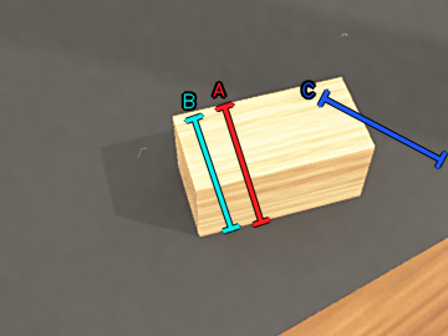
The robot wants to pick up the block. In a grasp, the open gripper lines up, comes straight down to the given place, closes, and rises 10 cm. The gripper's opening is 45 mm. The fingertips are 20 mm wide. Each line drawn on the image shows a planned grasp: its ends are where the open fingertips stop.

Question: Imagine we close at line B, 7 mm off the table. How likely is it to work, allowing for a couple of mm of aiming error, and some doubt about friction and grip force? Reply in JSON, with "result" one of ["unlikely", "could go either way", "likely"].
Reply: {"result": "likely"}
